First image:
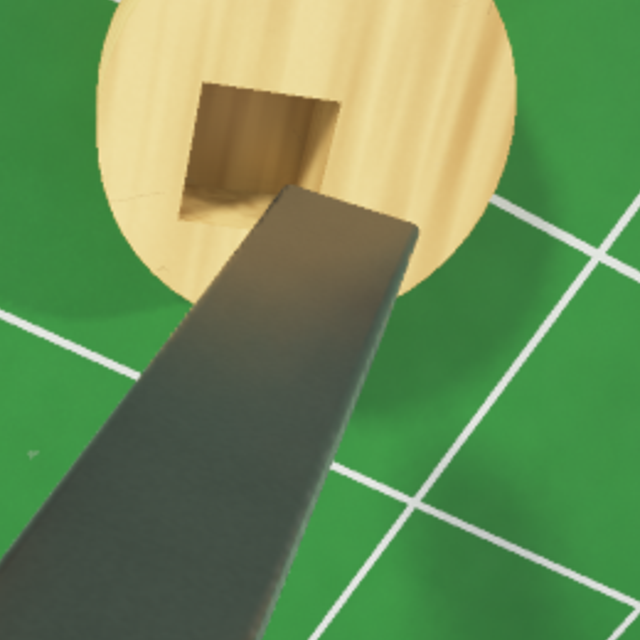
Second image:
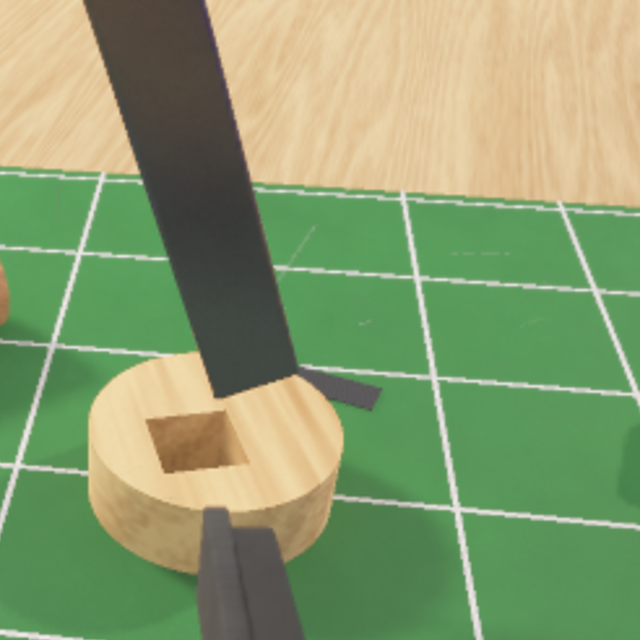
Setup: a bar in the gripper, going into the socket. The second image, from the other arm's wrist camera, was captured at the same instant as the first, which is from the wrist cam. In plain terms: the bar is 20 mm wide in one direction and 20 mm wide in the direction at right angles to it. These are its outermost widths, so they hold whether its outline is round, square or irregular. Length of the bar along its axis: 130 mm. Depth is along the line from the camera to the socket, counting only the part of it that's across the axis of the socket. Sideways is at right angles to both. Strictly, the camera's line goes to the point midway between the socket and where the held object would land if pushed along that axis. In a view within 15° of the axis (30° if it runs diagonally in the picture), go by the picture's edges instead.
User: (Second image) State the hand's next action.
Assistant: Swing the bar's back end 17 degrees right and 7 degrees farther from the camera, pivoting on its leading end. Turn it 4 degrees counterclockwise, as seen from its back end. Shift the bar 10.3 mm left and 2.5 mm farther from the camera. Then guide it straight in.
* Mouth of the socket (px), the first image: (257, 162)
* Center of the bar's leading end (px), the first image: (330, 271)
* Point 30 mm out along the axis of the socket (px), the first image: (279, 229)
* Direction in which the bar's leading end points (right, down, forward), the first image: [0.32, -0.51, 0.80]
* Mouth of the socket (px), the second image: (196, 440)
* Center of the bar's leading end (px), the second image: (247, 360)
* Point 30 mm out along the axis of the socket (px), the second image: (204, 341)
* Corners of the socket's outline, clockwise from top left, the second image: (144, 419), (225, 410), (250, 463), (164, 474)
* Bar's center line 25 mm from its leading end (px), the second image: (222, 275)
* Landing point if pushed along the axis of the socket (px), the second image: (237, 451)
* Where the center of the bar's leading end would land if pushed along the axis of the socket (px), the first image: (304, 206)

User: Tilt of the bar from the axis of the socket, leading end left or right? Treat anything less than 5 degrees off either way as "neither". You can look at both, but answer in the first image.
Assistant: Right
